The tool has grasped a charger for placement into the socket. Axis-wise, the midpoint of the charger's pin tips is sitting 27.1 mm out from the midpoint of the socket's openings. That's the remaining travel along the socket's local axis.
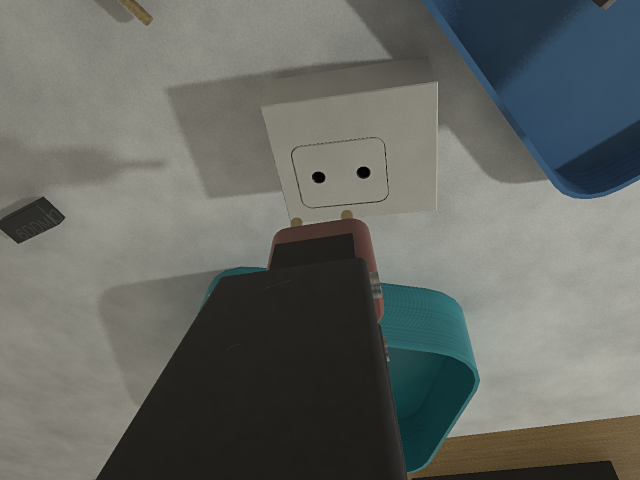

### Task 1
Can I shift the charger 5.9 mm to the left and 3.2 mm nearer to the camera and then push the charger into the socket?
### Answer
No. That move goes the wrong way. Tilt the charger's back end 3.5° to the left and 8.9° further from the camera, pivoting on its tip. Move the charger 5.9 mm to the right and 3.2 mm nearer to the camera. Then slide it straight in.
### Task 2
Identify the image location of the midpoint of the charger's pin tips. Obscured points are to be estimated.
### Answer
[321, 218]
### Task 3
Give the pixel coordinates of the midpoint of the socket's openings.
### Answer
[340, 175]
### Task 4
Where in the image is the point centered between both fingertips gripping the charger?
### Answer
[321, 277]
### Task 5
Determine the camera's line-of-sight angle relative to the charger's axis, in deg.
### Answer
27.8
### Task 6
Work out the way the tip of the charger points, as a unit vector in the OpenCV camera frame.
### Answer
[0.00, -0.51, 0.86]
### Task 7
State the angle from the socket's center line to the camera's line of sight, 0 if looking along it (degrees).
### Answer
30.5
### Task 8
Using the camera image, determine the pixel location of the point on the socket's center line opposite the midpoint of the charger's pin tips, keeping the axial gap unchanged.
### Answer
[338, 212]
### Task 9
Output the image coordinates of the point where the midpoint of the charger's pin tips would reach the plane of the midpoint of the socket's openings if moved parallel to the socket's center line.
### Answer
[326, 180]
